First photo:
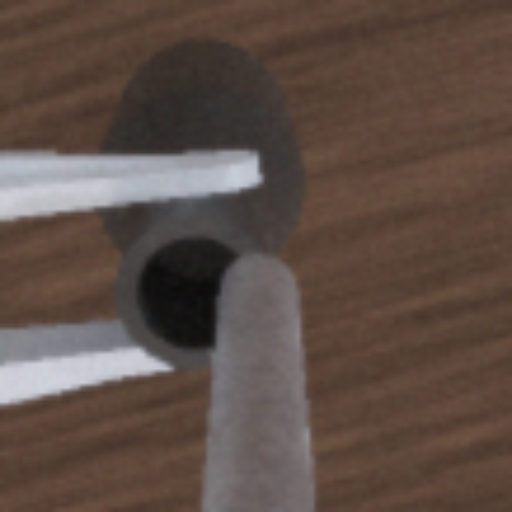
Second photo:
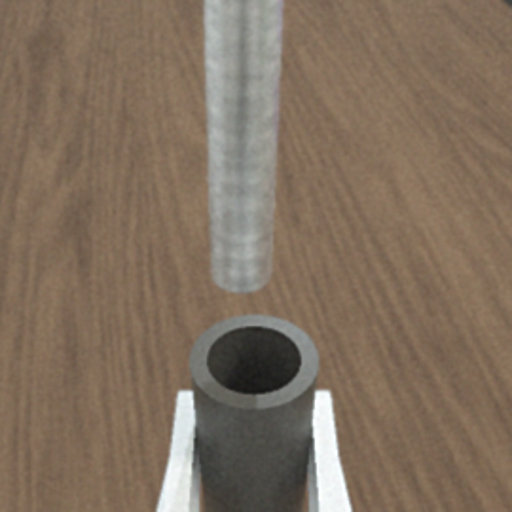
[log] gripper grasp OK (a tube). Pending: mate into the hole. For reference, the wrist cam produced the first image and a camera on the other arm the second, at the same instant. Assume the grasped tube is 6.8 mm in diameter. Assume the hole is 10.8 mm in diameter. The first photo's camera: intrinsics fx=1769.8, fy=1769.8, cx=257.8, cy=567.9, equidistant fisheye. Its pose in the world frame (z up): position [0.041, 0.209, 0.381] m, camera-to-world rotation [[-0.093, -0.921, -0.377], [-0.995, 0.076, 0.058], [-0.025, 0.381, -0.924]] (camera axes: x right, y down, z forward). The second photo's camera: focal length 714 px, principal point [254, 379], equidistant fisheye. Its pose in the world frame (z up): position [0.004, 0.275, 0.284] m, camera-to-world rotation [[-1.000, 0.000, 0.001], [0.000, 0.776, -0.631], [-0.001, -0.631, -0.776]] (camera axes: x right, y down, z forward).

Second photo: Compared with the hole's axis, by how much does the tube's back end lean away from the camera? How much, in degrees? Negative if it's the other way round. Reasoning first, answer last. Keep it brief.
If it were straight, the tube would be seen about 51° from end-on
It's seen about 49° from end-on
Its back end leans 51 - 49 = 2° toward the camera, so its tip points away from the camera
Final answer: -2
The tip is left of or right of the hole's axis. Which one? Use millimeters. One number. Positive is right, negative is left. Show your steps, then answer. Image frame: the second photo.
Tip at [241, 272], hole at [254, 358]
Gap along the axis ≈ 7.8 mm
Pushed straight in, it lands at [242, 323]
Its miss has a component of 11.7 px left
Scale that way ≈ 8.63 px/mm
Offset = 11.7 / 8.63 = 1.4 mm
Final answer: -1.4
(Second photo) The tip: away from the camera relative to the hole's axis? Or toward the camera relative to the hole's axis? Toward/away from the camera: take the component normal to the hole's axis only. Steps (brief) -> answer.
The second photo: tip at [241, 272], hole at [254, 358]
The first photo: tip at [258, 292], hole at [194, 293]
Let g be the gap along the axis, d the offset away from the second photo's camera, and s the offset to the right in the second photo
s ≈ -1.4 mm
In the second photo it looks 9.6 mm out along the axis: 0.69 g + 0.72 d + 0.01 s = 9.6
In the first photo it looks 5.6 mm across the axis (right is positive): 0.99 d + 0.16 s = 5.6
Solving: g = 7.8 mm, d = 5.9 mm
Final answer: Away
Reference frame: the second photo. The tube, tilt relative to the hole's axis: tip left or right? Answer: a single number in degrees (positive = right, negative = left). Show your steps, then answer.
Tip at [241, 272]
30 mm back along its center line: [243, 14]
If it were straight, that would be at [237, 12]
The difference has a component of 5.7 px right
At about 11.56 px/mm, that's 5.7 / 11.56 = 0.5 mm
Its back end leans asin(0.5 / 30) = 1° that way, so its tip points left
Final answer: -1
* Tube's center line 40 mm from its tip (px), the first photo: [258, 441]
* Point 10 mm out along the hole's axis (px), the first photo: [193, 320]
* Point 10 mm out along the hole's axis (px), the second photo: [254, 292]
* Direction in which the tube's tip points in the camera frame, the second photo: [-0.02, 0.65, 0.76]
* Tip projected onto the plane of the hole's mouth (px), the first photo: [256, 272]
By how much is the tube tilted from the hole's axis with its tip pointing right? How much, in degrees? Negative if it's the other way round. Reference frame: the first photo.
1
